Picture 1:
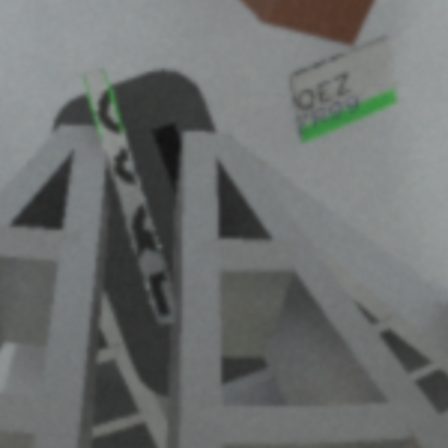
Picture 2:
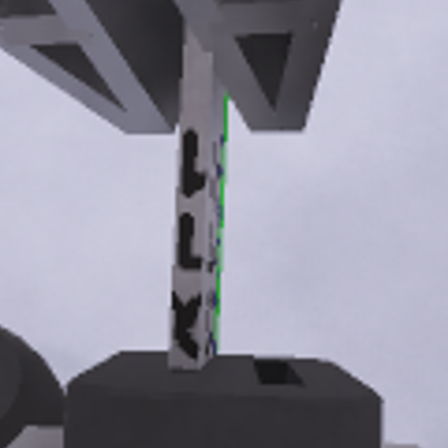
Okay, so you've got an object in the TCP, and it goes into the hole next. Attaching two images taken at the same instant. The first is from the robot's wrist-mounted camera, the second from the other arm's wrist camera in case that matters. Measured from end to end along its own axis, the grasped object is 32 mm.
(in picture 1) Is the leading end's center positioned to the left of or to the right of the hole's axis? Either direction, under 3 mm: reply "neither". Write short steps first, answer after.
Leading end at (134,194), hole at (197,219)
Gap along the axis ≈ 0.1 mm
Pushed straight in, it lands at (134,194)
Its miss has a component of 62.7 px to the left
Scale that way ≈ 8.2 px/mm
Offset = 62.7 / 8.2 = 7.6 mm
Final answer: Left
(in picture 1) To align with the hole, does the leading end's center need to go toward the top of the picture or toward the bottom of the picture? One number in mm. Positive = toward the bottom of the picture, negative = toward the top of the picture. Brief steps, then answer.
Leading end at (134,194), hole at (197,219)
Gap along the axis ≈ 0.1 mm
Pushed straight in, it lands at (134,194)
Its miss has a component of 24.7 px toward the top of the picture
Scale that way ≈ 7.95 px/mm
Offset = 24.7 / 7.95 = 3.1 mm
Final answer: 3.1
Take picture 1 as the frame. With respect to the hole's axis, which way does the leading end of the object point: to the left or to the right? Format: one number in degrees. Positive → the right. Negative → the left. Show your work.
Leading end at (134,194)
30 mm back along its center line: (131,197)
If it were straight, that would be at (132,197)
The difference has a component of 1.9 px to the left
At about 11.13 px/mm, that's 1.9 / 11.13 = 0.2 mm
Its back end leans asin(0.2 / 30) = 0° that way
Final answer: 0
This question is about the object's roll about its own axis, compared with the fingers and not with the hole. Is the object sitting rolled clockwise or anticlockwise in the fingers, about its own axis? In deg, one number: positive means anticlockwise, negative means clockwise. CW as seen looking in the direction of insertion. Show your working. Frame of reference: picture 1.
Across its leading end, its midline runs from (106,103) to (162,285)
Square in the fingers, that would run from (139,99) to (128,289)
So it's rolled about 20° anticlockwise
Final answer: 20
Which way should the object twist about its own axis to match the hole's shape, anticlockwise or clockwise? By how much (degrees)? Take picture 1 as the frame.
Anticlockwise, 3 degrees
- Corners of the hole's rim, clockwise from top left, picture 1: (151,130), (174,122), (243,306), (219,315)
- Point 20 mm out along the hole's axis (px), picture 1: (209,225)
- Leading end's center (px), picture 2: (196,361)
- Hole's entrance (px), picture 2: (275,371)
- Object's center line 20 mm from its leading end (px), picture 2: (207,116)
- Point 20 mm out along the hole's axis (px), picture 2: (286,111)
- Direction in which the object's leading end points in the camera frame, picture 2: [-0.04, 0.97, -0.22]
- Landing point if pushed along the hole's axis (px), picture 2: (196,362)
